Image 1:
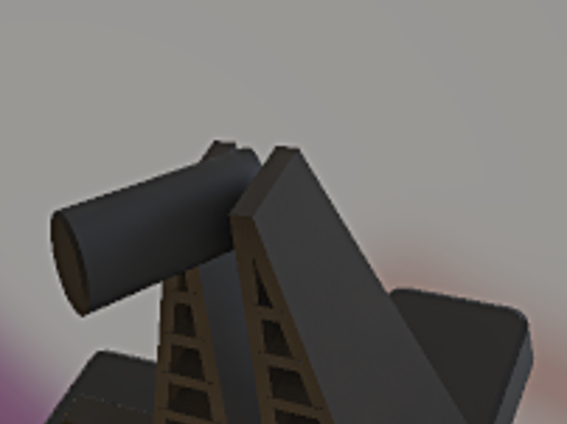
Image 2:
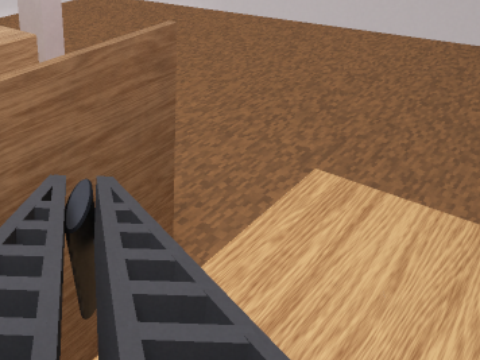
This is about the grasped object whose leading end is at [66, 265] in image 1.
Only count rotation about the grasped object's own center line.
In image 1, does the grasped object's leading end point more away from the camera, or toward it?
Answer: Toward
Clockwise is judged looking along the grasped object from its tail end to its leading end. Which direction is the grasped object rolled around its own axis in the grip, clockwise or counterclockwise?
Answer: Clockwise
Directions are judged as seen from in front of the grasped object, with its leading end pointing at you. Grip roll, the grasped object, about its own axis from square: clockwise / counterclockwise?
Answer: Counterclockwise
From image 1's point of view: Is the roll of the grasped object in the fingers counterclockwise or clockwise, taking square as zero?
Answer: Counterclockwise
